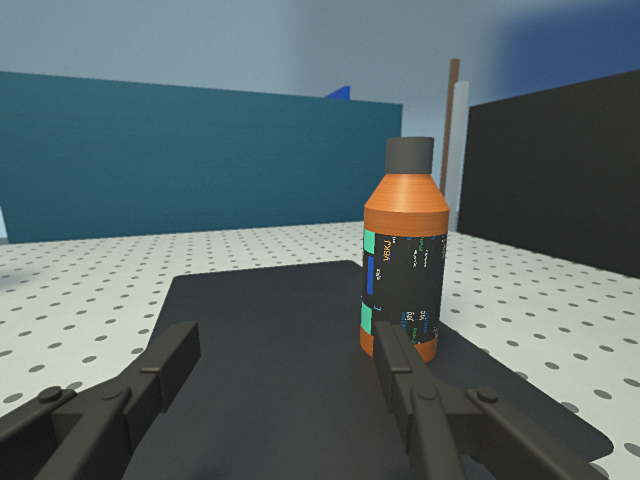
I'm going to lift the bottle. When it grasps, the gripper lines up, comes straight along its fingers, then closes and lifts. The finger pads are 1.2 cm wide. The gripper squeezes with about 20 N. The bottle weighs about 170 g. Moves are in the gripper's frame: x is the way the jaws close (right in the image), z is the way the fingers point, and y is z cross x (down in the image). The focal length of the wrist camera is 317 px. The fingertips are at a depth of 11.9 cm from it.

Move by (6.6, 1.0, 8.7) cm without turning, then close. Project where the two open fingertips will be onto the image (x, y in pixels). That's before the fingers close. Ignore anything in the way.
(352, 281) and (452, 281)

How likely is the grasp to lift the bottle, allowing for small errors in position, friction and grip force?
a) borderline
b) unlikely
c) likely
c

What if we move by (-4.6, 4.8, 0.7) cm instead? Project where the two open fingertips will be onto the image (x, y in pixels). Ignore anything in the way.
(107, 431) and (258, 431)

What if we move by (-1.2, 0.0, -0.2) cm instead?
(165, 341) and (341, 341)
